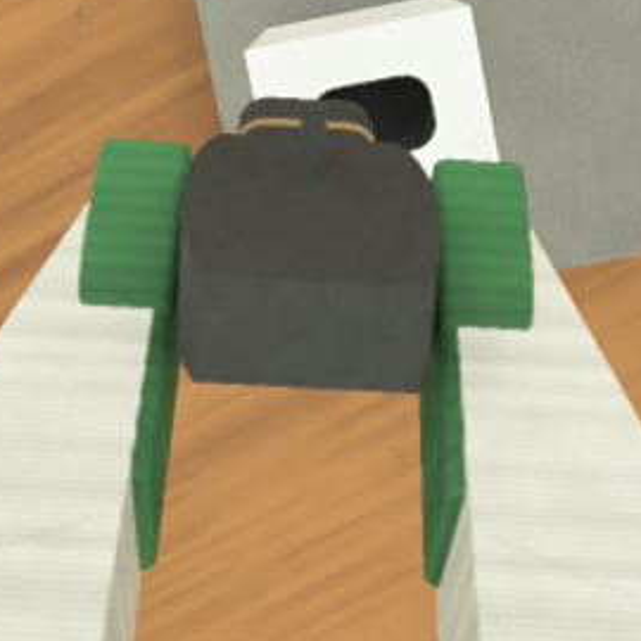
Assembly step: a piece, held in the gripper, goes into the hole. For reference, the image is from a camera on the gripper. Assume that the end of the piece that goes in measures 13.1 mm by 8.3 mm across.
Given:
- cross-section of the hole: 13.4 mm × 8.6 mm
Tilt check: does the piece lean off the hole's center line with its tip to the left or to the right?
Left
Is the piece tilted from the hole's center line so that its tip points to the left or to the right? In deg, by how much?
2 degrees left
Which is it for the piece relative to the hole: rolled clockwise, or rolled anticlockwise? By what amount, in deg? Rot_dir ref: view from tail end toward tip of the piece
15 degrees clockwise
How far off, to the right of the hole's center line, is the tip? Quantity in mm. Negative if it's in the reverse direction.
-7.3
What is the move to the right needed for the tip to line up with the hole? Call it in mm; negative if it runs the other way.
+7.3
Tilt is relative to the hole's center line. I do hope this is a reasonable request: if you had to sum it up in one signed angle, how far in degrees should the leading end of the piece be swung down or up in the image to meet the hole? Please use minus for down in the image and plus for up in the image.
-9°
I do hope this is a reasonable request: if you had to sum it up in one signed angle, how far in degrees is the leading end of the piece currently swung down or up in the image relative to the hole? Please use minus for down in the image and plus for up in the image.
+9°
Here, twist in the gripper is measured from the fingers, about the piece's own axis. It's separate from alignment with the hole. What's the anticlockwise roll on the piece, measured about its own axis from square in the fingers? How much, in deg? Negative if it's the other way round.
0
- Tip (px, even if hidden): (304, 137)
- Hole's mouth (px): (374, 119)
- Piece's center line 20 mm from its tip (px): (306, 206)
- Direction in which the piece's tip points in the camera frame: [-0.01, -0.27, 0.96]
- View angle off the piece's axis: 17 degrees
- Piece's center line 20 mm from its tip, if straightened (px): (296, 170)
